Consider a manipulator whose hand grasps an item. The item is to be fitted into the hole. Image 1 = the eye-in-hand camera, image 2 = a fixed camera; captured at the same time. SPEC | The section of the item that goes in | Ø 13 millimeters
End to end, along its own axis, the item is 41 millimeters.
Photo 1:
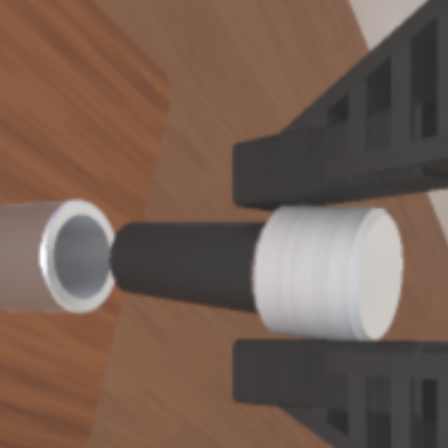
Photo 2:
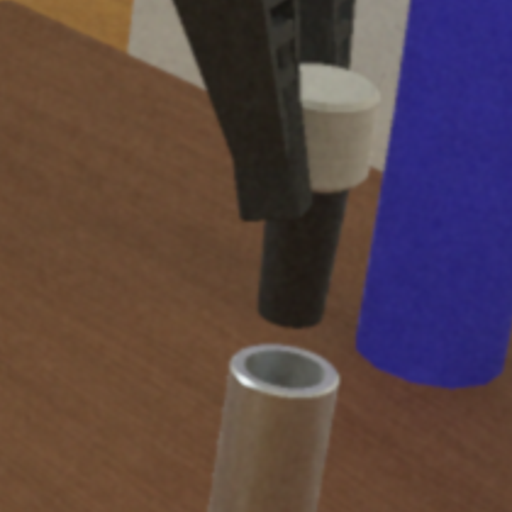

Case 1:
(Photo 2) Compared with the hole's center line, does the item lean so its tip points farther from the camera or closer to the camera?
farther

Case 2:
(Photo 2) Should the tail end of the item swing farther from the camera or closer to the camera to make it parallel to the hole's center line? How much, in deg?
farther, 4.2°

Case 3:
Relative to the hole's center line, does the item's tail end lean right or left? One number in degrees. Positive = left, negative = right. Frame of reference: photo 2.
0.6

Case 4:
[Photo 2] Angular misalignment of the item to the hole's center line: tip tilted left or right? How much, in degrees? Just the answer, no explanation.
right, 0.6°
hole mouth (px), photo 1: (83, 257)
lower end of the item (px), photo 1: (132, 257)
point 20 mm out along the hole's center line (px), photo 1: (184, 255)
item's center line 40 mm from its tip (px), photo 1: (373, 277)
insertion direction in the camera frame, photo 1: [-0.87, -0.03, 0.49]
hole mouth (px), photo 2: (284, 368)
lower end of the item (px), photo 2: (289, 311)
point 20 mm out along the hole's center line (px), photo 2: (302, 261)
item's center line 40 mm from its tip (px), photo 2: (322, 90)
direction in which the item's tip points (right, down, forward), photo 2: [-0.10, 0.90, 0.41]
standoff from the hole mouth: 10.6 mm
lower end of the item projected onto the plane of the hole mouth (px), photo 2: (280, 368)
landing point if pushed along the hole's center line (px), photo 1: (80, 258)

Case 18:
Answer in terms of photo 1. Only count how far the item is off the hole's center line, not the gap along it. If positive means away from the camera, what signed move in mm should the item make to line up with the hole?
+0.7 mm
